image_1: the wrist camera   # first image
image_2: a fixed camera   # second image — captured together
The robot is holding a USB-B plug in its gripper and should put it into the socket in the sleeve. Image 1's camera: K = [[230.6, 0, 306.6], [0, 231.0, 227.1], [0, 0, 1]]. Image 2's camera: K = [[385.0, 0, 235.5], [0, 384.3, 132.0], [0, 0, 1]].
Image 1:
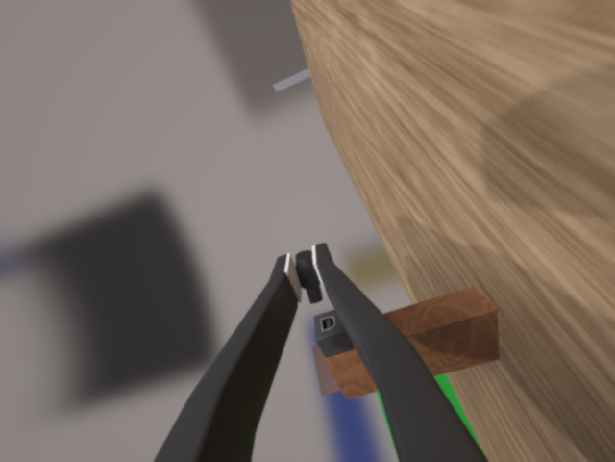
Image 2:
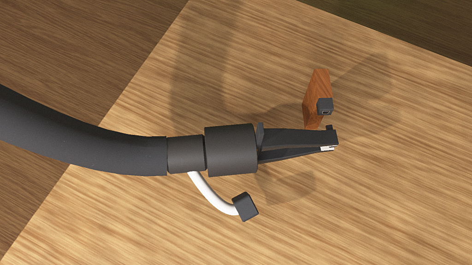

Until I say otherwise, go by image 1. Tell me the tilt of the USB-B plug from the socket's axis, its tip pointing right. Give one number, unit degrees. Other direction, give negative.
-8.2
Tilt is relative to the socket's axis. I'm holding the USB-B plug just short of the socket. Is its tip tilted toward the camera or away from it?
Toward the camera.
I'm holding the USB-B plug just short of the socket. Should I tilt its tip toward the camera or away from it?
Away from the camera.
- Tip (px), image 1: (316, 298)
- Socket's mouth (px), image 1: (327, 322)
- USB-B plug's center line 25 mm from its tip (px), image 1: (305, 261)
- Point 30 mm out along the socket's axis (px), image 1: (310, 287)
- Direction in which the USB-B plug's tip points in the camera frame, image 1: [0.25, 0.91, 0.33]
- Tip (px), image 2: (328, 125)
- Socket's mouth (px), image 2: (325, 112)
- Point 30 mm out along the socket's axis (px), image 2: (328, 132)
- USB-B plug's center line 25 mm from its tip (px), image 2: (332, 143)
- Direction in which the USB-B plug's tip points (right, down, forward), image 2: [-0.14, -0.94, 0.30]
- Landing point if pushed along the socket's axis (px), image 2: (326, 112)
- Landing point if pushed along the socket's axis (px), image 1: (327, 321)
